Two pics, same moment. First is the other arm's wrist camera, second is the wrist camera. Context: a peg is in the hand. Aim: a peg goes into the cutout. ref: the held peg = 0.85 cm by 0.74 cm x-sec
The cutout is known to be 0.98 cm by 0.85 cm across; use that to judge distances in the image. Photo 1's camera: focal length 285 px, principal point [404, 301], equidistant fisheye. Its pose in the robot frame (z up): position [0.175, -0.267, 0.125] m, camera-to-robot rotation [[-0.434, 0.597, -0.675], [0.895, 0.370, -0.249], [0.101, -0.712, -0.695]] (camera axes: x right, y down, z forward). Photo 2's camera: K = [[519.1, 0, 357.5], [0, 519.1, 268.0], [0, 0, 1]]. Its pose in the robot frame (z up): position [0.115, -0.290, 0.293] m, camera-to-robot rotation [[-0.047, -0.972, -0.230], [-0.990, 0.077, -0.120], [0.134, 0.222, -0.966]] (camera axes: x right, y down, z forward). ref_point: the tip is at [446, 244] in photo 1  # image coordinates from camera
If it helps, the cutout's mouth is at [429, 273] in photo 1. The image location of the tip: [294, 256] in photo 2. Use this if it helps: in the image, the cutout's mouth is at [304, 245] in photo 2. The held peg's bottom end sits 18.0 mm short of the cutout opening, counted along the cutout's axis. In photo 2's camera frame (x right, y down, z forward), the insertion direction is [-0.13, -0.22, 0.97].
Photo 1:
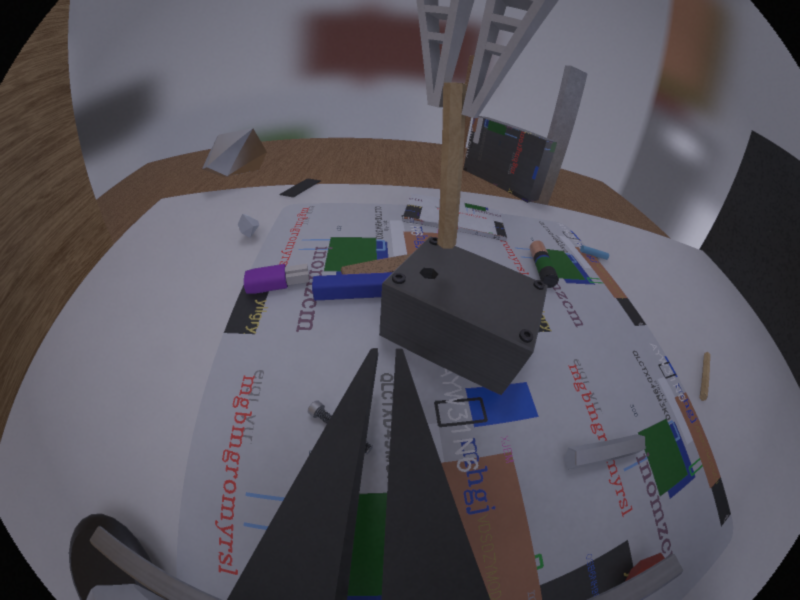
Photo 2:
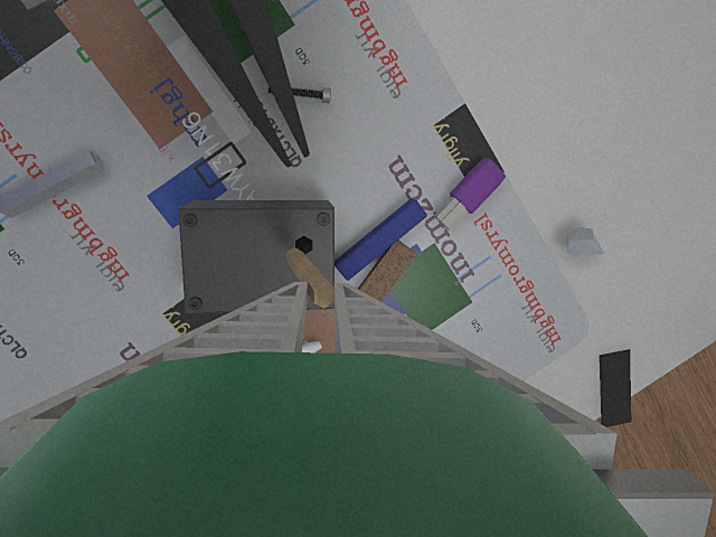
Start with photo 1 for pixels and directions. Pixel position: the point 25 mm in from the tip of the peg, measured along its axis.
[450, 192]

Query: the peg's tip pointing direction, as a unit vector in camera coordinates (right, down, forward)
[0.01, 0.76, 0.65]

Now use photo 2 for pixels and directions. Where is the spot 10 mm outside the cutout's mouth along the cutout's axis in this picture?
[304, 249]

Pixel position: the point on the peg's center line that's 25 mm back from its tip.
[303, 267]

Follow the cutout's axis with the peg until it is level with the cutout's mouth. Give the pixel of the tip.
[293, 248]

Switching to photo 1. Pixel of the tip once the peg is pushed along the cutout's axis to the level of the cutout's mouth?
[439, 275]

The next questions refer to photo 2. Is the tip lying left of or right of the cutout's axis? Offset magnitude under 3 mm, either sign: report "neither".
left

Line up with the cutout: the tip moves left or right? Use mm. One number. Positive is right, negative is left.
5

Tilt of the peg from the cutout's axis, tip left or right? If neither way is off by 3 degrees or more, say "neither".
left

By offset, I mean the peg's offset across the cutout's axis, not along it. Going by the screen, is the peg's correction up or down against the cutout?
The correction is up on the screen.

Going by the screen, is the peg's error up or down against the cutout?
The error is down on the screen.
